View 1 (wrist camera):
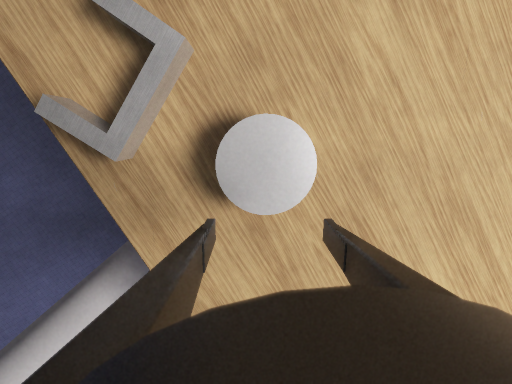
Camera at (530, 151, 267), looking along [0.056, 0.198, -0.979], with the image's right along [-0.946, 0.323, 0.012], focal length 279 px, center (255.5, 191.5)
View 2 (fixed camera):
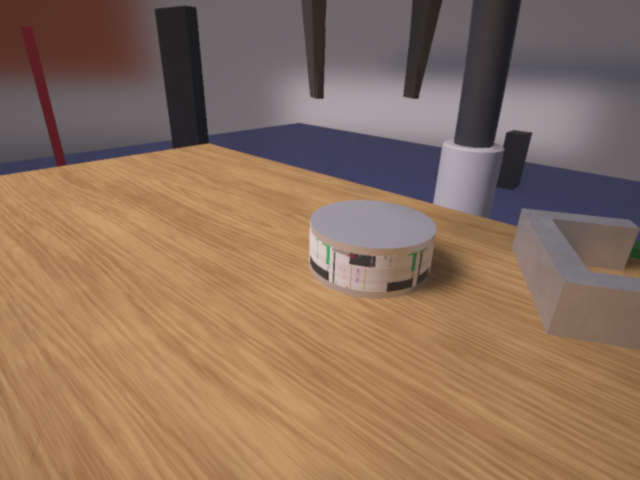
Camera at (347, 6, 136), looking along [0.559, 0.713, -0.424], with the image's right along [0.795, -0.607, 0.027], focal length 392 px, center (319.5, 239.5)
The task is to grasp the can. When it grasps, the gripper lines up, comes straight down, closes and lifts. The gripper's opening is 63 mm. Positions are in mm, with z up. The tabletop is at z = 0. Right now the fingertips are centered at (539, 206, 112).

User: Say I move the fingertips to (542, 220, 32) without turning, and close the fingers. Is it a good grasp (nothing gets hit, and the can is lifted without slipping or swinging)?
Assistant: No.

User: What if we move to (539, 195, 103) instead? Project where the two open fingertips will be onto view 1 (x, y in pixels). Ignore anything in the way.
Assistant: (211, 208) and (314, 208)

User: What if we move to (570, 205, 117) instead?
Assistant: (162, 248) and (272, 248)
